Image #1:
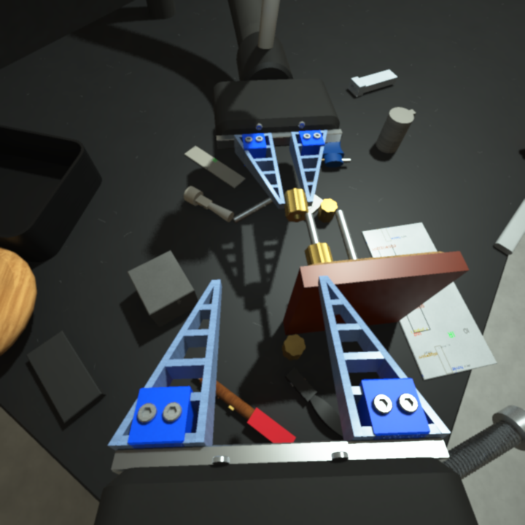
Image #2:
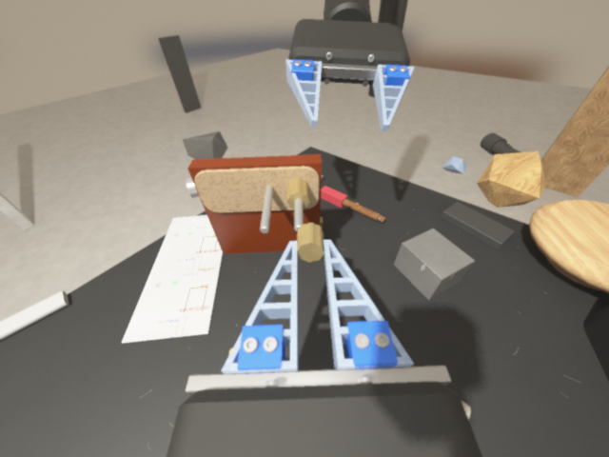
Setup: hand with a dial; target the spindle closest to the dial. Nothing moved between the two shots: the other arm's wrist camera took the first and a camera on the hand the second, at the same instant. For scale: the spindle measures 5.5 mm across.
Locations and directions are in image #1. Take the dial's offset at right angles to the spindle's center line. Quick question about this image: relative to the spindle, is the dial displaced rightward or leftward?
It's displaced leftward.
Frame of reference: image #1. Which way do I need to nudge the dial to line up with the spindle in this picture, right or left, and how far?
Right, 7 mm
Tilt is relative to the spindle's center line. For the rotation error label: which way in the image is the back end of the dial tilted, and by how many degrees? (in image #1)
Right, 3.4°
